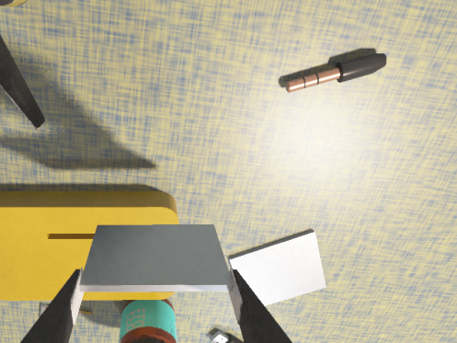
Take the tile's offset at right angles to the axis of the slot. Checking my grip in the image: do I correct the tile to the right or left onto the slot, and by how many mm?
Left, 35.0 mm
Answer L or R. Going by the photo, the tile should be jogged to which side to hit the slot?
L
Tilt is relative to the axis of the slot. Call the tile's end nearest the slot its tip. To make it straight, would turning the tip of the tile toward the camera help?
Yes
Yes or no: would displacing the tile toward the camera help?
No
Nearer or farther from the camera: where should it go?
farther
